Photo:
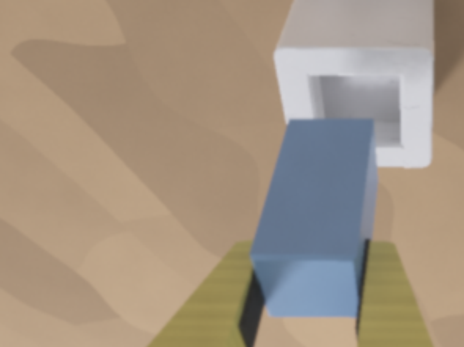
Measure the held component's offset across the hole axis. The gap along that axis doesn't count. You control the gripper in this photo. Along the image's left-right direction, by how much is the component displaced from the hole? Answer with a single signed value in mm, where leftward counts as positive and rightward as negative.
+3 mm
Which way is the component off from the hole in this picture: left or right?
left
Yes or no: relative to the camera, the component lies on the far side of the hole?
Yes
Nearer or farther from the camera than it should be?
farther
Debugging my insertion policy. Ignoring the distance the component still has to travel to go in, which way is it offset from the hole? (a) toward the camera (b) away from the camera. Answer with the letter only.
b
